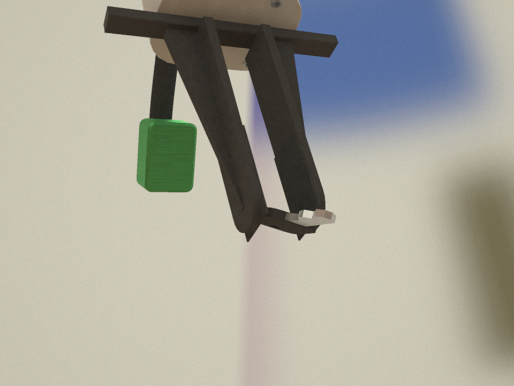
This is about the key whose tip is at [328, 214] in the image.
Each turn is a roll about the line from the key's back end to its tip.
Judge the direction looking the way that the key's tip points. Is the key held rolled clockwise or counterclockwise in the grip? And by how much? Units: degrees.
counterclockwise, 18°
